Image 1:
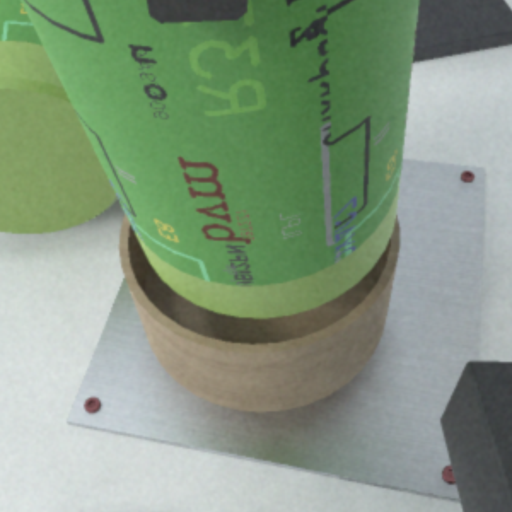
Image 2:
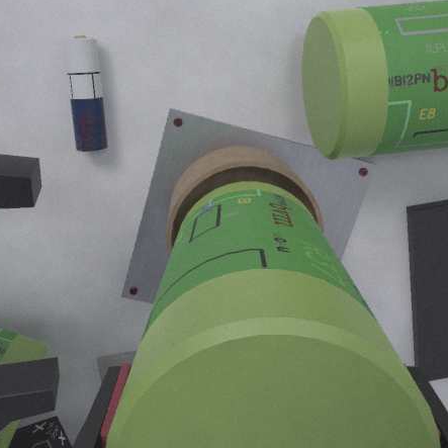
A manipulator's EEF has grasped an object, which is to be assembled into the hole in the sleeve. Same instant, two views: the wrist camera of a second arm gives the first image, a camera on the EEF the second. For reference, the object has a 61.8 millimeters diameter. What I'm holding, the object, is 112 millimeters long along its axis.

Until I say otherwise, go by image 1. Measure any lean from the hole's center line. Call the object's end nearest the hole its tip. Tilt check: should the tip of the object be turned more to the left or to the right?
left

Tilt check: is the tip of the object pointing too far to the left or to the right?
right

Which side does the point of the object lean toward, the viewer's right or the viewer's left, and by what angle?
The viewer's right, 4°

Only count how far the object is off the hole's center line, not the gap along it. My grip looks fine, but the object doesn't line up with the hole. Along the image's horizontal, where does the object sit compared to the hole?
To the right of it.

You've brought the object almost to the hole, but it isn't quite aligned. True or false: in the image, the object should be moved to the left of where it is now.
True

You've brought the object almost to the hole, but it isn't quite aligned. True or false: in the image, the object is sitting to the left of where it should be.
False

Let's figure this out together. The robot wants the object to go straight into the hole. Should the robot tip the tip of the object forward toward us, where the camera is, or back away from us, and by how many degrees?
Forward toward us, 5 degrees.

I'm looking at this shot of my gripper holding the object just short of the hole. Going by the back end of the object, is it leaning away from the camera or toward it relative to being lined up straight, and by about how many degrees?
Toward the camera, 5°
